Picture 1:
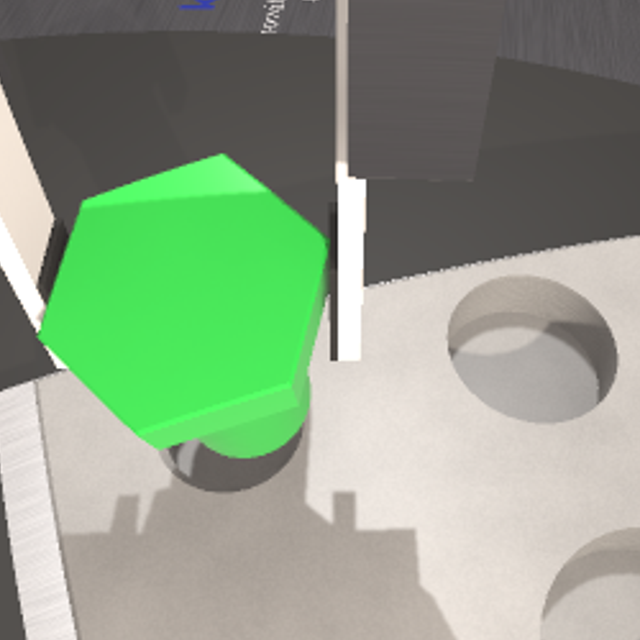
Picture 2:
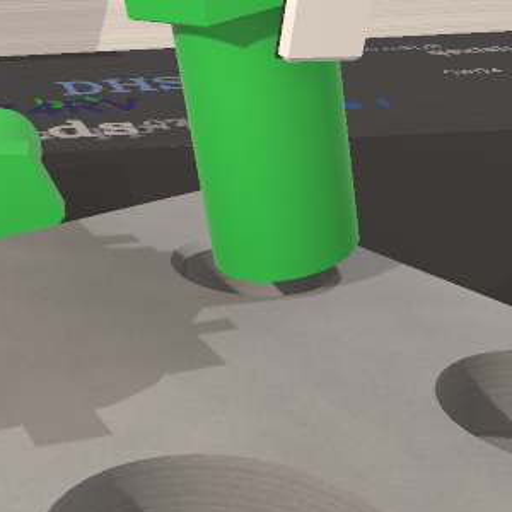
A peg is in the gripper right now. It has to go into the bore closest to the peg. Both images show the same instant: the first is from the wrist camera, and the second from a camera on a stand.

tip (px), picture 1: (245,393)
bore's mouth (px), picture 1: (228,422)
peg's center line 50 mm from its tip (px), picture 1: (199,317)
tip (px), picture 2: (285,246)
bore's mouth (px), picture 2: (252,263)
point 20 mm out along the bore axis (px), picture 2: (262,167)
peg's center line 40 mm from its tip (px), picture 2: (256,50)
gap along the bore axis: 0.0046 m
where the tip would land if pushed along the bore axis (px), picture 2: (282,268)
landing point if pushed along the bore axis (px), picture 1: (247,403)
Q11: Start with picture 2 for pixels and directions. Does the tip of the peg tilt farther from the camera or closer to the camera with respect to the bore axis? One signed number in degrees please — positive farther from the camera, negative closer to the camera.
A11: 6.5
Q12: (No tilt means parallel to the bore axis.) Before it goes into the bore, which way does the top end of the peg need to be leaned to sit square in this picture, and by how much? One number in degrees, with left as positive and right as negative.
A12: -13.2°
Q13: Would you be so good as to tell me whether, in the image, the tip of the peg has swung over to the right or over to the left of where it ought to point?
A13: It has swung 13.2° over to the right.
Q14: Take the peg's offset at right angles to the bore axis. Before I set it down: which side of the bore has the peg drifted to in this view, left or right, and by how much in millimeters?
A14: Right, 5.9 millimeters
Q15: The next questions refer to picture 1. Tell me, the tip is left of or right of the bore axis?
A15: right
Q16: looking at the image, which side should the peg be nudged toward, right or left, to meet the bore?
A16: left
